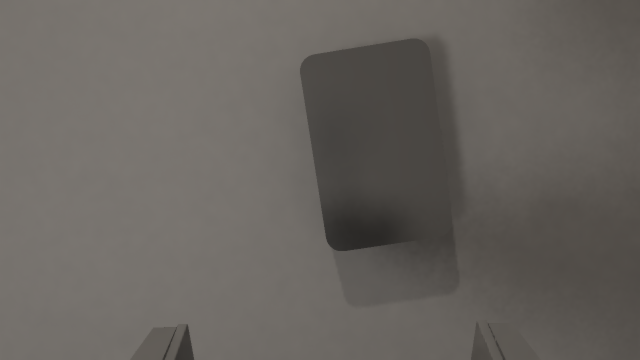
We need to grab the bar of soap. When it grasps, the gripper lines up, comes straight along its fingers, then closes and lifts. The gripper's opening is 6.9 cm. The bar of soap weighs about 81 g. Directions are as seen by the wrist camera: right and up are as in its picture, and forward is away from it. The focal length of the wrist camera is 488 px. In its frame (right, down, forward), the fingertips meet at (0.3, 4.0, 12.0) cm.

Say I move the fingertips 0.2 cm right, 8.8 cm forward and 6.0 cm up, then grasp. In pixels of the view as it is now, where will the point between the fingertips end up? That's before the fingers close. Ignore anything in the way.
(330, 133)

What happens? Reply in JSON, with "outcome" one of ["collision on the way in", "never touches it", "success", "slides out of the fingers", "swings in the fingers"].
{"outcome": "collision on the way in"}

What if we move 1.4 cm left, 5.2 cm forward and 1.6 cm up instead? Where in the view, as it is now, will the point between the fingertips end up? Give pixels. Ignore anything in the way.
(287, 248)

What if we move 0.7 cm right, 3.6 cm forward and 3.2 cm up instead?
(350, 205)

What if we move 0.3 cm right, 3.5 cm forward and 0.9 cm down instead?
(340, 333)

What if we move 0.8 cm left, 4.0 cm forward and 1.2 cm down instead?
(303, 339)
